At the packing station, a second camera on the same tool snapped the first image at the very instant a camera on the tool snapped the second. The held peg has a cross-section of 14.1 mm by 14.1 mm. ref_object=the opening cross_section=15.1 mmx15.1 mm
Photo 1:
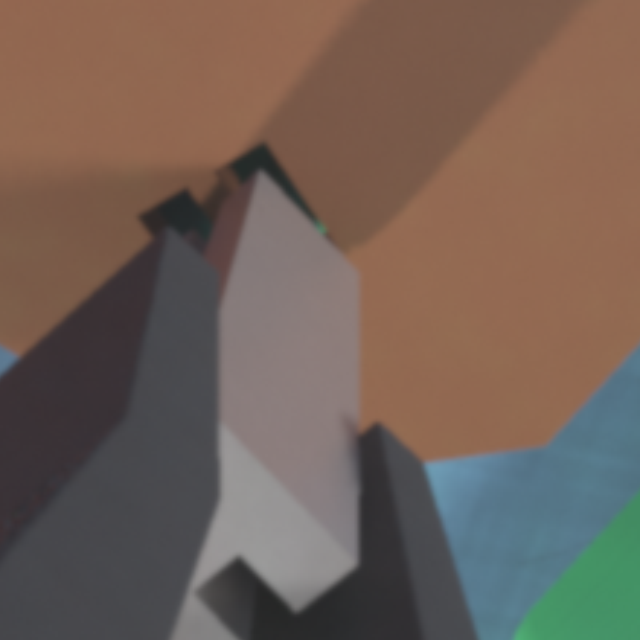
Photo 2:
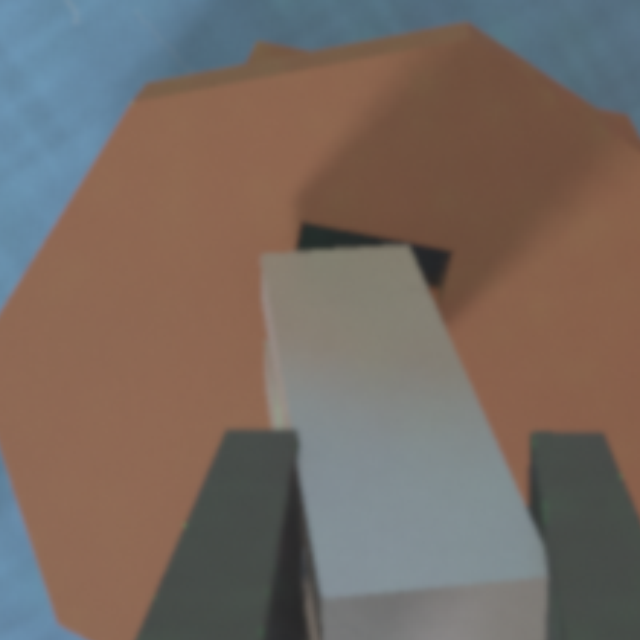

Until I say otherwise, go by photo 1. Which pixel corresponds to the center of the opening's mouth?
(240, 237)
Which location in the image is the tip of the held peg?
(257, 267)
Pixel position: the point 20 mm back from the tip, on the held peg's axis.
(239, 344)
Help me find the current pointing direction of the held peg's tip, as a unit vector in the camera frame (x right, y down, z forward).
[0.14, -0.20, 0.97]
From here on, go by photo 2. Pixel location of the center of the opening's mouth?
(362, 305)
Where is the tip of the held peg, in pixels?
(336, 316)
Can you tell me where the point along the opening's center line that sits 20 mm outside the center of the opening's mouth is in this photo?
(353, 401)
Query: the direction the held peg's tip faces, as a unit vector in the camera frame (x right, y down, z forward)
[-0.15, -0.35, 0.93]
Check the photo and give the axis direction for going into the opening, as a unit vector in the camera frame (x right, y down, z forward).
[0.03, -0.33, 0.94]
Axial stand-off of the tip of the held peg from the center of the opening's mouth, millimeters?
2.9 mm
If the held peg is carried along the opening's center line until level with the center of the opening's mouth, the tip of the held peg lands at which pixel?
(337, 304)
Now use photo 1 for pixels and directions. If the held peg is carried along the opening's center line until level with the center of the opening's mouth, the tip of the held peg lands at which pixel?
(256, 253)
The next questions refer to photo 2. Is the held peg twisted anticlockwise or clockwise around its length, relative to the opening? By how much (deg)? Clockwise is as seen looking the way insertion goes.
11.5° anticlockwise
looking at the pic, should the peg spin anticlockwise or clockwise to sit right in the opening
clockwise
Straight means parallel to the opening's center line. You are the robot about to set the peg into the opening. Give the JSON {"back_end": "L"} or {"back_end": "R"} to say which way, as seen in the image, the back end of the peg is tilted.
{"back_end": "R"}
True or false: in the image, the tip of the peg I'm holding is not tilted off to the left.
False
